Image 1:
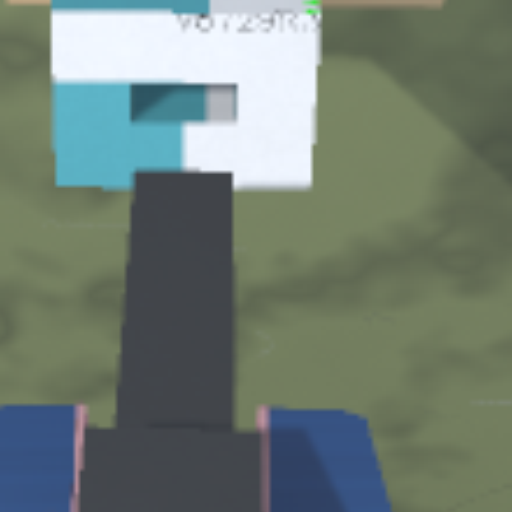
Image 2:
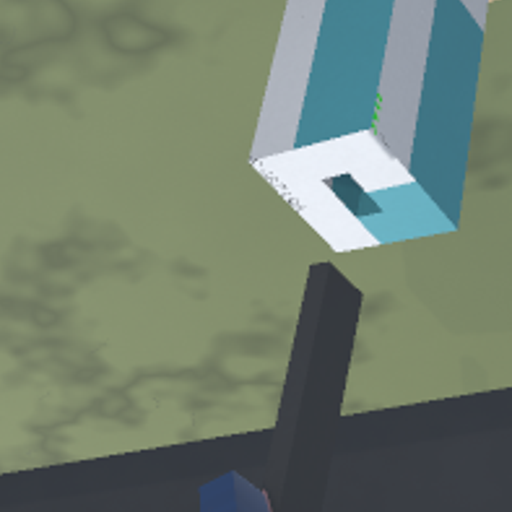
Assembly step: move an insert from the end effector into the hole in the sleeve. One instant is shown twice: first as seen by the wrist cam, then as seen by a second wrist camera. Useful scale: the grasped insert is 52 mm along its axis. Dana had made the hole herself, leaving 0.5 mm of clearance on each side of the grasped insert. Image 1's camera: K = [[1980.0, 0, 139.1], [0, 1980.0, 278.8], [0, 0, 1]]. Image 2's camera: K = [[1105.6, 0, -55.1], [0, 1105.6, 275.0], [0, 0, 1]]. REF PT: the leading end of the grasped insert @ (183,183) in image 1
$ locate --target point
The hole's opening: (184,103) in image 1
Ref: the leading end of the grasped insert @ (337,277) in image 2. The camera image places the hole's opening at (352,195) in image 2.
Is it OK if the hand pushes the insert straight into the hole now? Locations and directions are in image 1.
Yes. It's lined up and straight, so push it straight in.

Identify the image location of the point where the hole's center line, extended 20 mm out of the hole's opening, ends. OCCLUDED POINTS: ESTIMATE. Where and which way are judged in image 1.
(183,244)

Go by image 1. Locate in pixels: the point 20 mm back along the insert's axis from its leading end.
(178,337)

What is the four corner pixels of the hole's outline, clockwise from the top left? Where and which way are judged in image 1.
(131,82), (237,83), (236,123), (131,122)

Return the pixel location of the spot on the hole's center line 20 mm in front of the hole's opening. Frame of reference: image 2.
(326,336)

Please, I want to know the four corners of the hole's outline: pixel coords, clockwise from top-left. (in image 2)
(320,179), (348,172), (383,211), (356,217)

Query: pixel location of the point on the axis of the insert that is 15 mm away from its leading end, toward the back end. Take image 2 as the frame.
(314,390)

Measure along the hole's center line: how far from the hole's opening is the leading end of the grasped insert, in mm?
12.0 mm

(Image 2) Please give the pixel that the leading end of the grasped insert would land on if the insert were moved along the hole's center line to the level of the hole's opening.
(352,195)

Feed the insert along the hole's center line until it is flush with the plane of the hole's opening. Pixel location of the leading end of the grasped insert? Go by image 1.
(183,102)
